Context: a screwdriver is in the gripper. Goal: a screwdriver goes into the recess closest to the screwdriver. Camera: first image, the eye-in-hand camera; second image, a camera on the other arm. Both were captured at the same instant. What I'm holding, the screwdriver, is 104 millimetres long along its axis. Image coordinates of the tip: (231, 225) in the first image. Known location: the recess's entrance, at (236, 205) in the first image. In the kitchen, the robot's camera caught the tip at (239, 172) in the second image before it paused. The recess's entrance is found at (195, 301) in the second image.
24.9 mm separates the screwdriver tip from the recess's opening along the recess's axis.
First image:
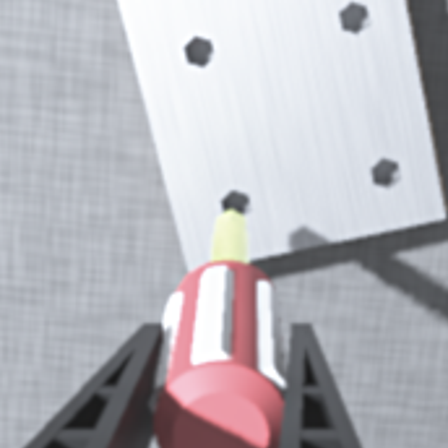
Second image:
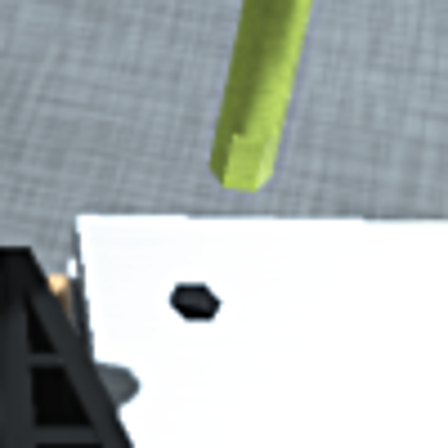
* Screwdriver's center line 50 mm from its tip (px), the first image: (227, 302)
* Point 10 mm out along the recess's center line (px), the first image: (234, 215)
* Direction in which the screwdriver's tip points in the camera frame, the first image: [-0.06, -0.29, 0.96]
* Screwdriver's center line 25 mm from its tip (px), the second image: (272, 26)
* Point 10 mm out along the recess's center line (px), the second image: (208, 251)
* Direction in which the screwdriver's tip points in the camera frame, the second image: [-0.06, 0.73, 0.68]
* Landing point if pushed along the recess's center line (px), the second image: (205, 304)
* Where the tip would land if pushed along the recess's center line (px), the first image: (236, 200)
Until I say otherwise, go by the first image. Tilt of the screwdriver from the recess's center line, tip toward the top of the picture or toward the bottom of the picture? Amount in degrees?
Up, 2°
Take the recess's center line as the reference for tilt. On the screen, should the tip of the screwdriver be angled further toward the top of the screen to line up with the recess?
No
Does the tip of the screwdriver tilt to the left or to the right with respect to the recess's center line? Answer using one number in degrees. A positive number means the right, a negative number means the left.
-2
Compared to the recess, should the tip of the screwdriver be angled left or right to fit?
Right.
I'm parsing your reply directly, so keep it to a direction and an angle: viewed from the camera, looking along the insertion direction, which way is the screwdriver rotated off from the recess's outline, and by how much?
clockwise 12°
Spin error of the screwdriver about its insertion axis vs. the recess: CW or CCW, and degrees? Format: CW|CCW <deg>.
CW 12
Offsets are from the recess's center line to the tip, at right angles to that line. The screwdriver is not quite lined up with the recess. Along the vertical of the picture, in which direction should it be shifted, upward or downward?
Downward
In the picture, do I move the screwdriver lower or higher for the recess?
Move it lower in the picture.
